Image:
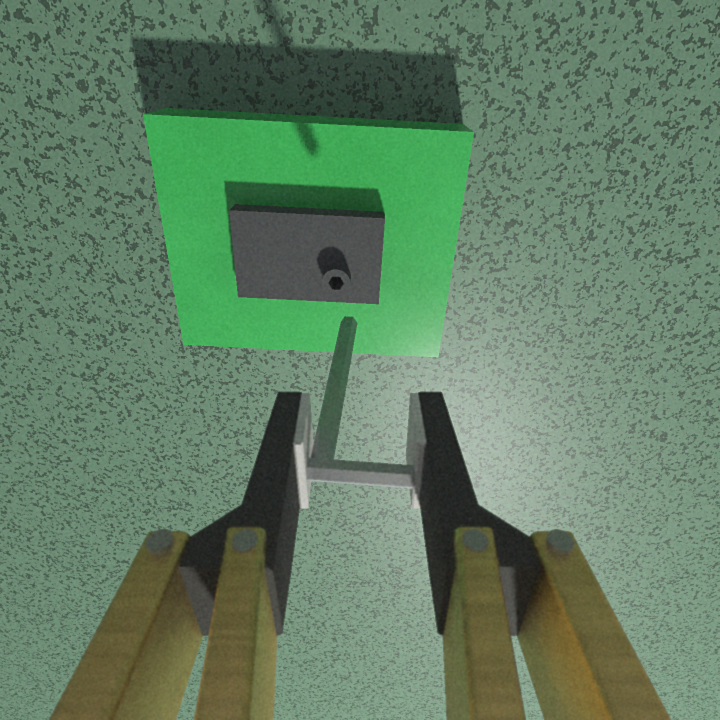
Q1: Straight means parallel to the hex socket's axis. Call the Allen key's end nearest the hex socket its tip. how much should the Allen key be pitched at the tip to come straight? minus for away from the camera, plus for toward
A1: -7°

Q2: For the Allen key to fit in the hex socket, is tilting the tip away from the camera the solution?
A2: Yes

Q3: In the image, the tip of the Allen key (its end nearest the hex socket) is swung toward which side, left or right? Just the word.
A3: right

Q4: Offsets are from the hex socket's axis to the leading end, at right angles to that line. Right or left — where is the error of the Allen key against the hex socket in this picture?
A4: Right
